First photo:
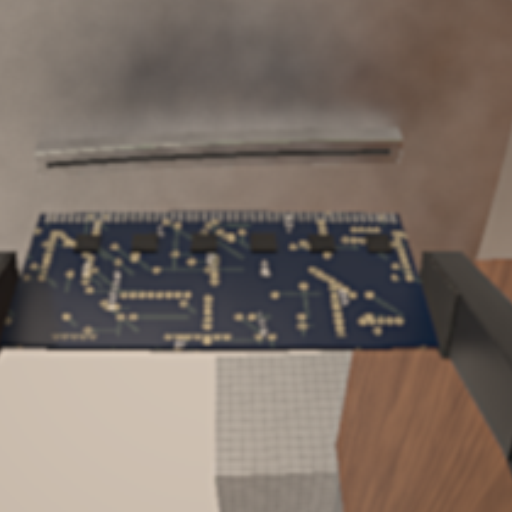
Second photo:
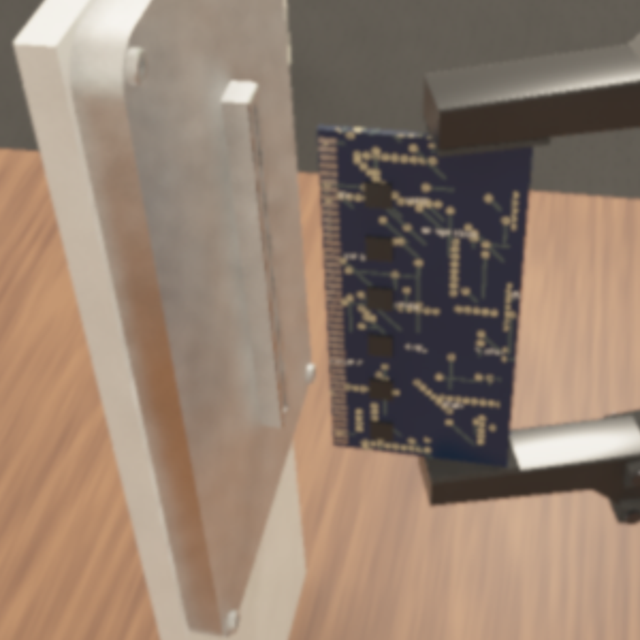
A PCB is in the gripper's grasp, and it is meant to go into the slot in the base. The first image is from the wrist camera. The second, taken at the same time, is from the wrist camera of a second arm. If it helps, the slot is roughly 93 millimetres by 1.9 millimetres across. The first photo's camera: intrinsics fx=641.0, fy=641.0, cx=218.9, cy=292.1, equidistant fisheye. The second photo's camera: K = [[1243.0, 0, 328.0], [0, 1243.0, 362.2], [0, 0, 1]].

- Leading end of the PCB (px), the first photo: (219, 213)
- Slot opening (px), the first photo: (217, 155)
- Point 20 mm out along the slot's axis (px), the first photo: (217, 200)
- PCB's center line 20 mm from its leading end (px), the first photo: (219, 267)
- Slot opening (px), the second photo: (272, 273)
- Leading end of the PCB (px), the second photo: (326, 302)
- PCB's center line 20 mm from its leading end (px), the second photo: (411, 310)
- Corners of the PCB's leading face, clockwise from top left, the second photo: (318, 134), (333, 435), (332, 439), (316, 138)
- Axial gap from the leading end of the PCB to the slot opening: 14.8 mm
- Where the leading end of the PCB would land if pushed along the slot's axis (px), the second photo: (264, 295)
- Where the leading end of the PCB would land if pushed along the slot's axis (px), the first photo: (219, 179)
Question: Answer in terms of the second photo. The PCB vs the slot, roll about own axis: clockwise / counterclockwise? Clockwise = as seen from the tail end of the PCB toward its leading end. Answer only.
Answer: Clockwise
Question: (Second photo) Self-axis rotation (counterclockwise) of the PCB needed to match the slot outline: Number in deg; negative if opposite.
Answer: +2.5
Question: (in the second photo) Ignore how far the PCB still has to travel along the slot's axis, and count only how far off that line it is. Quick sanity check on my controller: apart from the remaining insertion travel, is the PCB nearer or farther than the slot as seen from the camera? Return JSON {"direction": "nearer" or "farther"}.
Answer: {"direction": "nearer"}
